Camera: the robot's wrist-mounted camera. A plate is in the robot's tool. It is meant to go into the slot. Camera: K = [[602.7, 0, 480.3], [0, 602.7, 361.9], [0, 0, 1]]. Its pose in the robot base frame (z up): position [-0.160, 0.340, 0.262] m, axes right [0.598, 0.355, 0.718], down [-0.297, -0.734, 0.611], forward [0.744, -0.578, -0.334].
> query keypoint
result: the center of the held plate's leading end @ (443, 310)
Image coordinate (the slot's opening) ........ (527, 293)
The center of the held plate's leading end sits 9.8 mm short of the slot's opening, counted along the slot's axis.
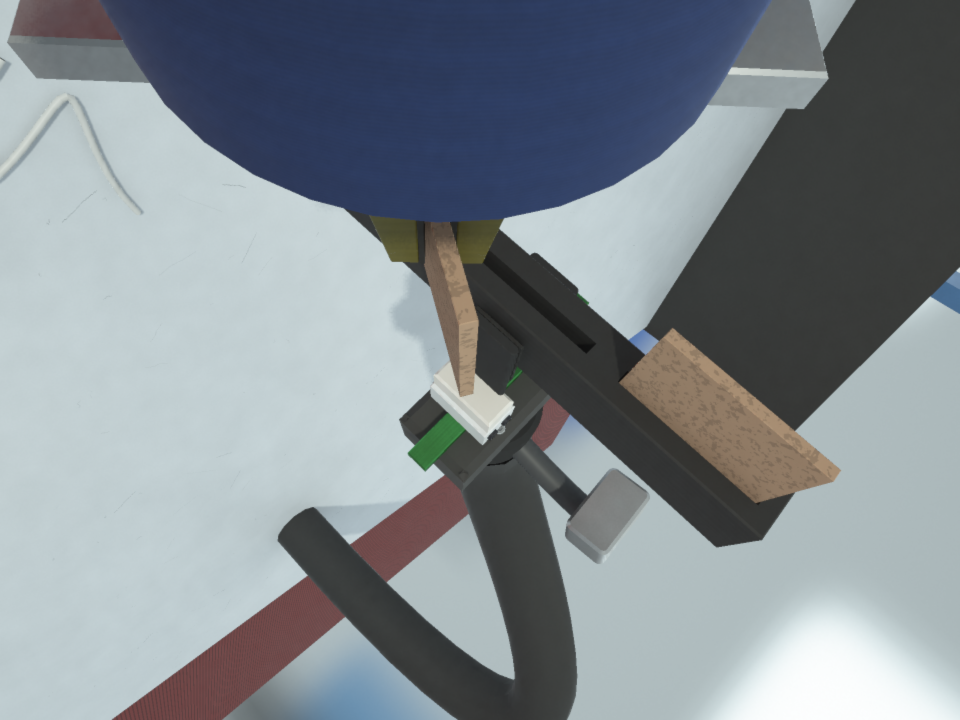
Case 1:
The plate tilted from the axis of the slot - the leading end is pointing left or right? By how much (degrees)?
right, 4°
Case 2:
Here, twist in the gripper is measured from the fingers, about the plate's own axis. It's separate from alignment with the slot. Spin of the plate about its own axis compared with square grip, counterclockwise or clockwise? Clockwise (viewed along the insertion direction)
counterclockwise
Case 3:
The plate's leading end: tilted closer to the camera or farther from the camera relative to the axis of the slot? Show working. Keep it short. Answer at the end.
Leading end at (443, 310)
30 mm back along its center line: (439, 259)
If it were straight, that would be at (450, 251)
The difference has a component of 10.8 px closer to the camera
At about 3.93 px/mm, that's 10.8 / 3.93 = 2.7 mm
Its rear end leans asin(2.7 / 30) = 5° that way, so its leading end points farther from the camera
Answer: farther
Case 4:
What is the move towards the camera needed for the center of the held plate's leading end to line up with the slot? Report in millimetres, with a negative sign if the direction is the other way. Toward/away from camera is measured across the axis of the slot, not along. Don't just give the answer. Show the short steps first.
Leading end at (443, 310), slot at (527, 293)
Gap along the axis ≈ 9.8 mm
Pushed straight in, it lands at (441, 326)
Its miss has a component of 54.4 px closer to the camera
Scale that way ≈ 3.1 px/mm
Offset = 54.4 / 3.1 = 17.5 mm
Answer: -17.5
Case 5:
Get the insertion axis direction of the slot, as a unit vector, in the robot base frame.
[0.52, -0.84, -0.17]
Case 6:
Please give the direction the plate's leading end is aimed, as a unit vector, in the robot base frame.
[0.61, -0.78, -0.16]
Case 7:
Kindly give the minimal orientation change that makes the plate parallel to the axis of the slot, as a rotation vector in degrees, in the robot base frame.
[0, 1, -6]
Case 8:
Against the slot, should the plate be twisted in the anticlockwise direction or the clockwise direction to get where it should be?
anticlockwise
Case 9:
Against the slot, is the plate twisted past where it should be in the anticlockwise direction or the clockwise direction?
clockwise
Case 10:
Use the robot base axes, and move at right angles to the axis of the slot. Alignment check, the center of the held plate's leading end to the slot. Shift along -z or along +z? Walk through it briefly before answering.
Move right ≈ 21.6 mm, along [0.51, 0.14, 0.85]
Move farther from the camera ≈ 17.6 mm, along [0.69, 0.52, -0.51]
z: 21.6 × 0.85 + 17.6 × -0.51 = 9.4 mm
Answer: +z
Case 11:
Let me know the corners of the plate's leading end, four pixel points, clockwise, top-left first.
(415, 234), (428, 231), (473, 394), (459, 397)
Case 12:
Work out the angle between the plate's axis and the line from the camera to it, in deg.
22°
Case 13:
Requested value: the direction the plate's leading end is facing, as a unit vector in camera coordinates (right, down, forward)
[-0.03, 0.29, 0.96]
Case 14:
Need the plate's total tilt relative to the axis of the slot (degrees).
6°
